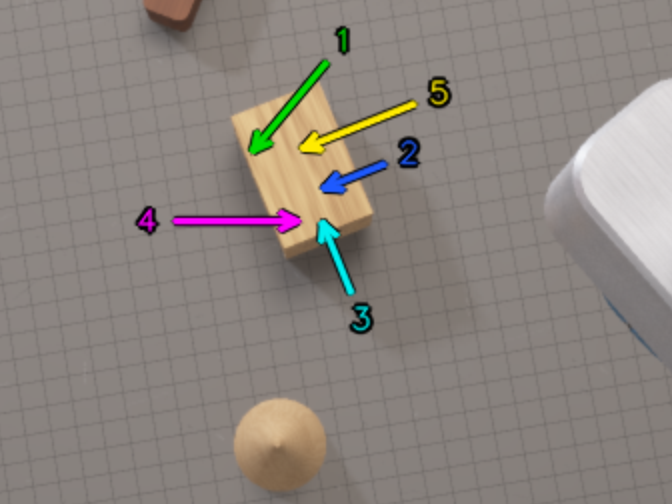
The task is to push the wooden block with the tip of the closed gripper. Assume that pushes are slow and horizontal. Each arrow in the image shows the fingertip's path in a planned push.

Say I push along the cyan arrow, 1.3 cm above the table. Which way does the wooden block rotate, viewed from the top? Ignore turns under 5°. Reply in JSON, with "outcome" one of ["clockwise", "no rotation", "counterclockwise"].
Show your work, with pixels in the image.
The push goes from [350, 292] to [322, 223].
In the image, it goes mostly up.
The center of mass is at [302, 172].
The push's line passes through the center of mass.
Pushing up, through the center of mass, slides it with almost no turn.
Answer: {"outcome": "no rotation"}
